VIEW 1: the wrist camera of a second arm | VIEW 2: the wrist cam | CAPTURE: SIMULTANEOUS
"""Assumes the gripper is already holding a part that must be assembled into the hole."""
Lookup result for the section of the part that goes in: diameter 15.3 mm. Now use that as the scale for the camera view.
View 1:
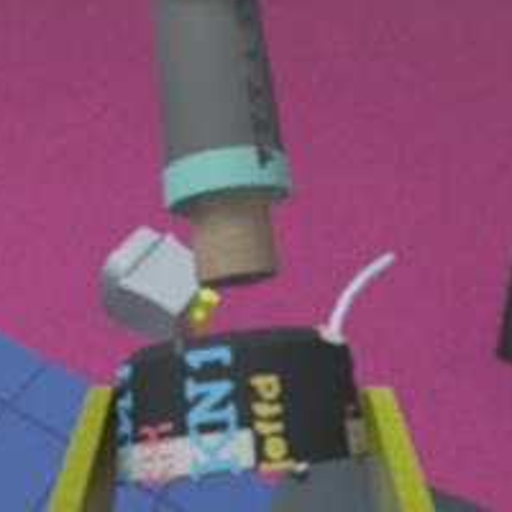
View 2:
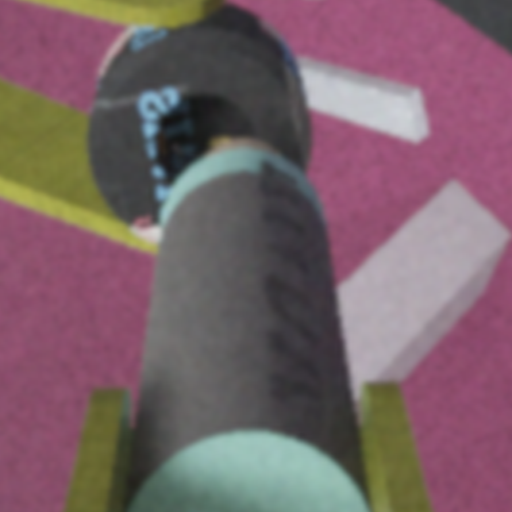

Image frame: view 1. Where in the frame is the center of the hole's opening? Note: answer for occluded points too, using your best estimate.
[231, 345]
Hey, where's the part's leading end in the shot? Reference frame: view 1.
[238, 280]
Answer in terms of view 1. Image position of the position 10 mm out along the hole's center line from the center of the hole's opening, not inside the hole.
[225, 276]
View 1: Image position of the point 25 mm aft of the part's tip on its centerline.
[222, 139]
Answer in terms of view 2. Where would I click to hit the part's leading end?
[243, 186]
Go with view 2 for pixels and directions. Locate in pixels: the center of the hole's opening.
[203, 143]
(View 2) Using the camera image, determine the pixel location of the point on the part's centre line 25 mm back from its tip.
[244, 280]
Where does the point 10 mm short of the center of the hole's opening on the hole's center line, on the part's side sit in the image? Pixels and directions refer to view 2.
[203, 174]
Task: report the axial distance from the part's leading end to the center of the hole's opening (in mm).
10.2
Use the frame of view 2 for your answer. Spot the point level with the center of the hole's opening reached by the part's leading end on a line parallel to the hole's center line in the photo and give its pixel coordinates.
[241, 154]
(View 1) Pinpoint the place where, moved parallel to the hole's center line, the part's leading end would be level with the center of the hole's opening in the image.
[245, 347]
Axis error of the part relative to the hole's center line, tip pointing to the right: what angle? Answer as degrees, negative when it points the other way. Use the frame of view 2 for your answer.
2
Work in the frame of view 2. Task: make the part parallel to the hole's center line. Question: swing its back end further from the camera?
Yes
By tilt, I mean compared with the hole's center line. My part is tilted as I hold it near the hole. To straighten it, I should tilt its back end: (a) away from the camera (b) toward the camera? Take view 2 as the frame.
a
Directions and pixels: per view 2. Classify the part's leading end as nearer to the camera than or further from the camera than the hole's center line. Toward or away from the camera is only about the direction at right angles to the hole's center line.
Further
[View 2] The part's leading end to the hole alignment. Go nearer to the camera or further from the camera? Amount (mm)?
2.0 mm nearer
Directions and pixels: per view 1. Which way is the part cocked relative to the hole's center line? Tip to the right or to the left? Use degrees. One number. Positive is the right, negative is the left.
2
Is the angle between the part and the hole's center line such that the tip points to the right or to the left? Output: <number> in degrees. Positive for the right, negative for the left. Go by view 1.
2
